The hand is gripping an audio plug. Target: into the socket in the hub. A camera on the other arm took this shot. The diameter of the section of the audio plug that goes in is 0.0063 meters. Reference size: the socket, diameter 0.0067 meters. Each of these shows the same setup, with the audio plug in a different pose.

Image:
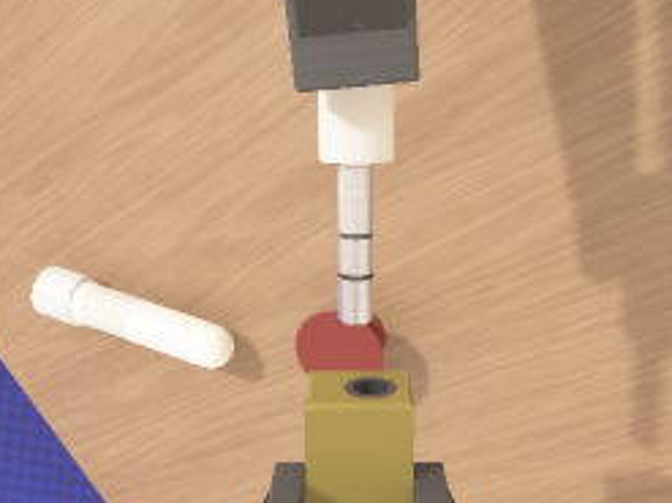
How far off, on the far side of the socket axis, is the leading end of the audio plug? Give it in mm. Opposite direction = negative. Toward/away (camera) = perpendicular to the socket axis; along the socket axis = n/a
4.8
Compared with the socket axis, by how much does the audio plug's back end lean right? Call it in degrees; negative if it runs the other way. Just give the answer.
0

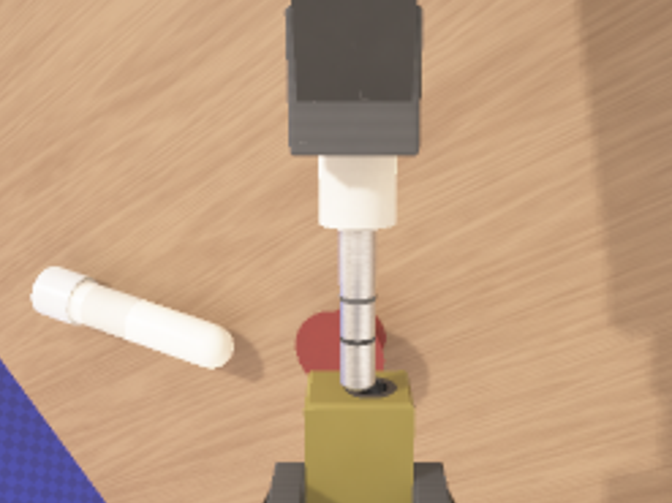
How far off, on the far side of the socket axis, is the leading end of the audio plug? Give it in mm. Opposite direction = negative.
-3.2
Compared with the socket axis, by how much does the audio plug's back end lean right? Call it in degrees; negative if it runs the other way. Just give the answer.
0

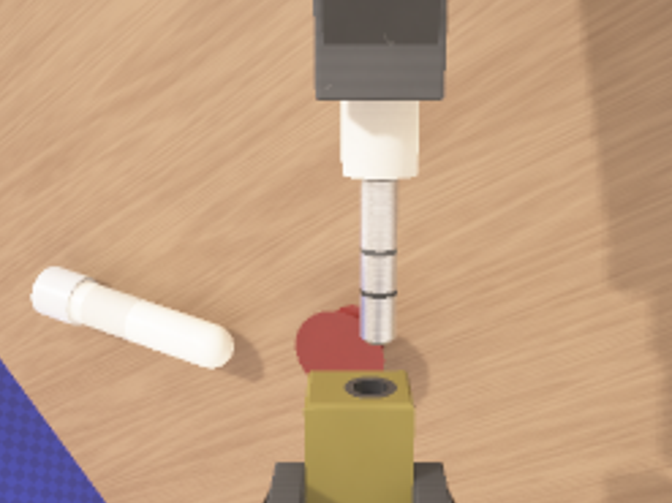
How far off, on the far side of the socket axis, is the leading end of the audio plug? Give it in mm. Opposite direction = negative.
0.0
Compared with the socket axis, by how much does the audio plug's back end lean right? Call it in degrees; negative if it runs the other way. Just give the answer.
0

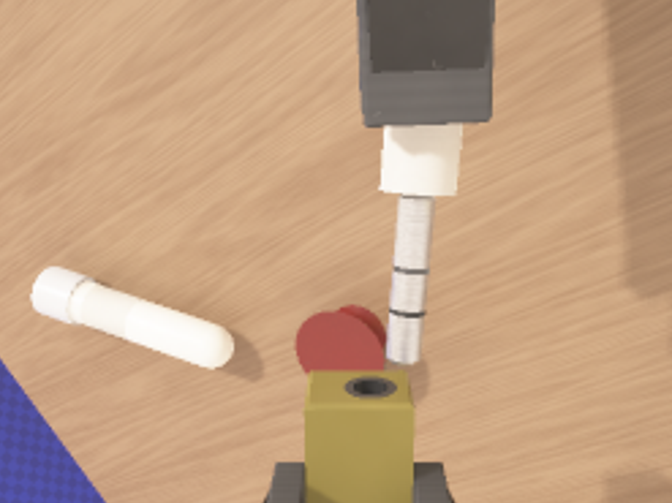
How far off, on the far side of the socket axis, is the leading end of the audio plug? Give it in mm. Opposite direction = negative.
-3.6
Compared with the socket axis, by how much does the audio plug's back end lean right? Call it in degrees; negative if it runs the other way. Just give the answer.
4

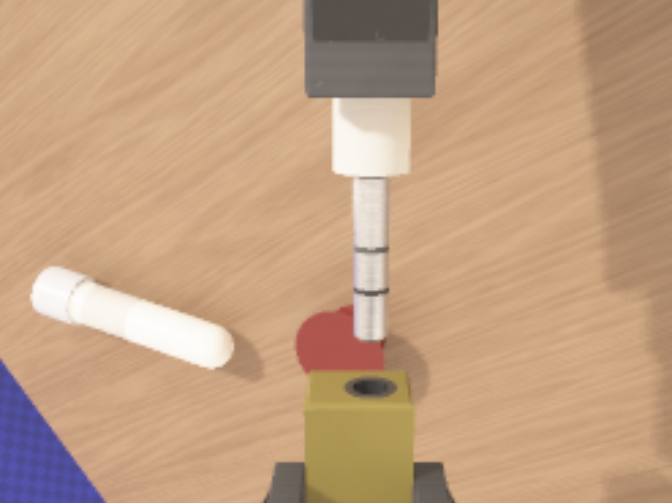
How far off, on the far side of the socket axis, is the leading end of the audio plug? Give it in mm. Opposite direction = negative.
0.0
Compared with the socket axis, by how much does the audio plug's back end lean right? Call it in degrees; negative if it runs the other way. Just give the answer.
0

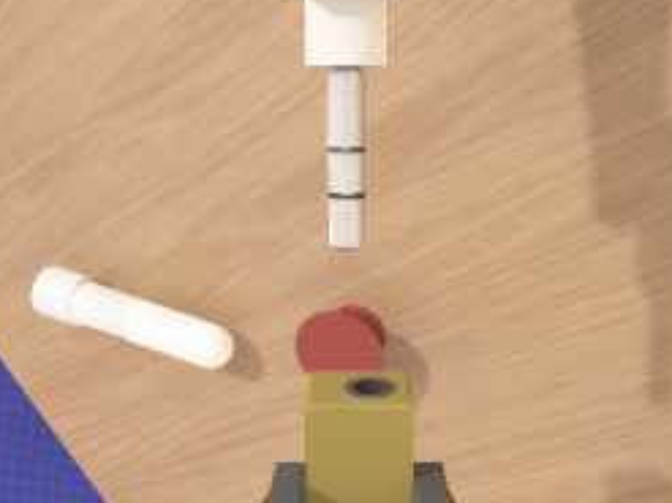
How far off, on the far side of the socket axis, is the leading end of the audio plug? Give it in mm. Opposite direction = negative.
0.1
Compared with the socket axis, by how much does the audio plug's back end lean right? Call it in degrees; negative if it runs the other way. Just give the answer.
0

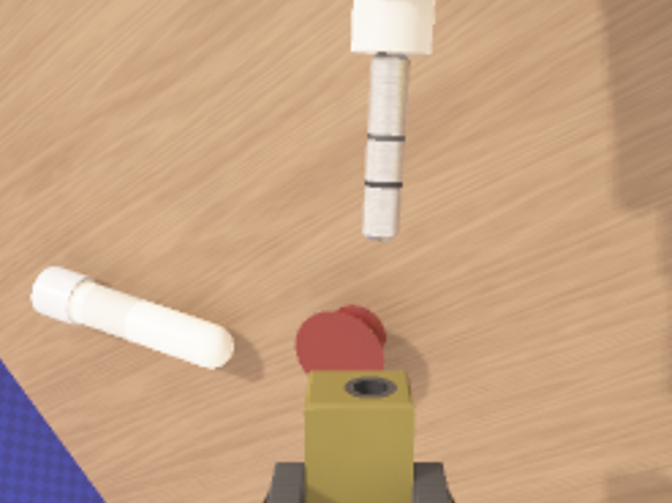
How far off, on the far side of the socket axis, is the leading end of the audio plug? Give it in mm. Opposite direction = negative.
-0.9
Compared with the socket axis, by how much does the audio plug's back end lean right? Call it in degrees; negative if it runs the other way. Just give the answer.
3

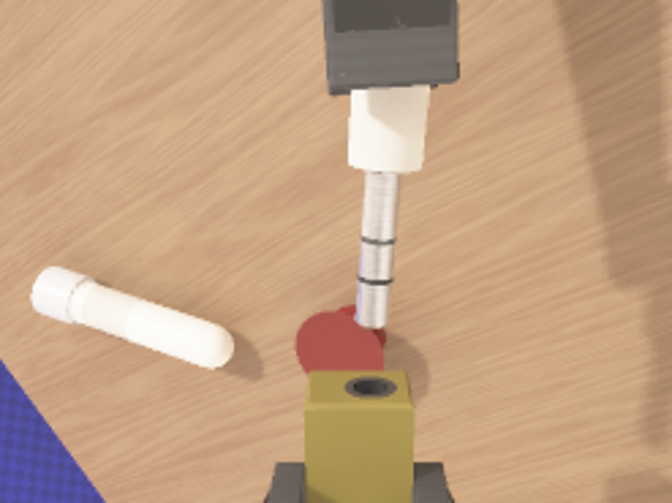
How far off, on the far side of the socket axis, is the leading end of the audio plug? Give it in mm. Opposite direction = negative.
5.0
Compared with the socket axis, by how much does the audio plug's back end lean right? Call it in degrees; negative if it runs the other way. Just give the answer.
4
